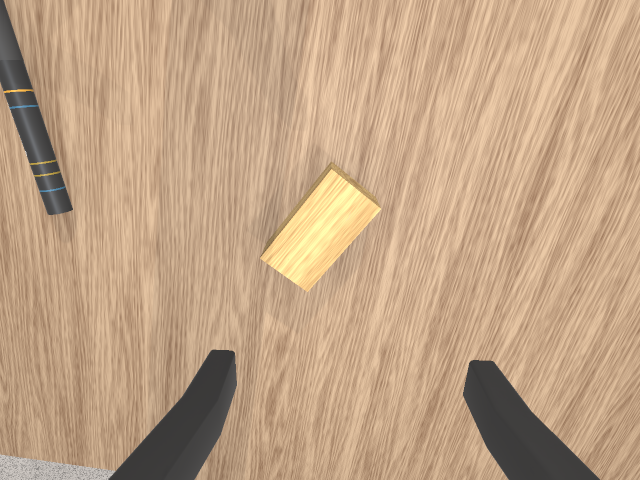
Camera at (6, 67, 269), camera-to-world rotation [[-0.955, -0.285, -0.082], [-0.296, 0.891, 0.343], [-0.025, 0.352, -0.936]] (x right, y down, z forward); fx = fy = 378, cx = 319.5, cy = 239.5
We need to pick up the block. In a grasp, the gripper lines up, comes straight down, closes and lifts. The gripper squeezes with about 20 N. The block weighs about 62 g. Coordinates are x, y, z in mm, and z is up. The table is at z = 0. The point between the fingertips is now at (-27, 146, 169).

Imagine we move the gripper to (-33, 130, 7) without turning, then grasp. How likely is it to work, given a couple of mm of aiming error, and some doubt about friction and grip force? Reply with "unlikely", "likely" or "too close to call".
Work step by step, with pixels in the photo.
Open fingertips: (301, 202) and (406, 205)
Their height above the table: 7 mm
Way in: a finger hits the block at (297, 222).
Answer: unlikely

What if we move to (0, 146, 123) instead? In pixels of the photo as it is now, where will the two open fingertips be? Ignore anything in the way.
(202, 283) and (374, 289)

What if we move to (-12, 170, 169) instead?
(178, 413) and (394, 423)

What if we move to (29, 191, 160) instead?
(74, 407) and (270, 416)
